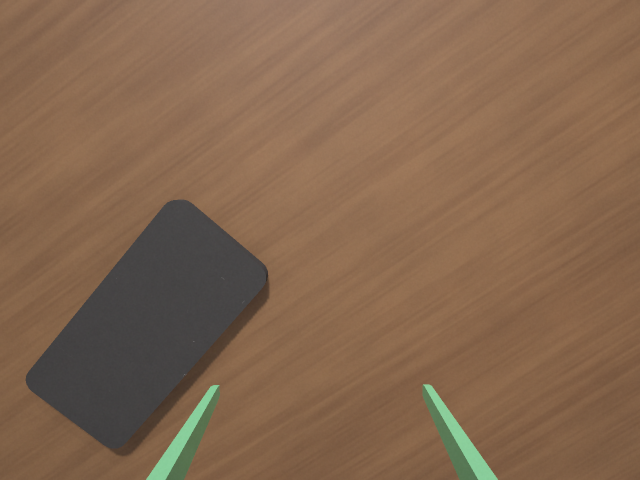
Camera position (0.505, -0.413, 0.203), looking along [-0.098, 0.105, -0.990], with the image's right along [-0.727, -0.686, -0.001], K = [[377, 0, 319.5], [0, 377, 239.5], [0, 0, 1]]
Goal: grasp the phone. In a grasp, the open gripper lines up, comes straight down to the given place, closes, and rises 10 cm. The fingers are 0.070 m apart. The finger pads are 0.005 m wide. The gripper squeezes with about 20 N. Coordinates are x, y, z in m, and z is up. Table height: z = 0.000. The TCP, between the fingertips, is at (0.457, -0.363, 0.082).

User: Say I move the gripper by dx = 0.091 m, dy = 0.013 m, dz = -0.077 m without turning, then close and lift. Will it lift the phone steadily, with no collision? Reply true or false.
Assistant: false

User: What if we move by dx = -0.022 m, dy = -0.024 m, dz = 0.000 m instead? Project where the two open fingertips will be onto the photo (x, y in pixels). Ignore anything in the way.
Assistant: (315, 383) and (519, 383)
